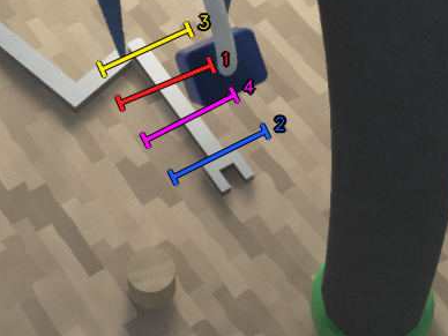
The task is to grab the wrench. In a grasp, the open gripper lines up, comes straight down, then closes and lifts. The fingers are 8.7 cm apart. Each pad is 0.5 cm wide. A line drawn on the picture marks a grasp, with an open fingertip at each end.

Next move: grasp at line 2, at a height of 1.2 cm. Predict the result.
The fingers miss it, and close on air.
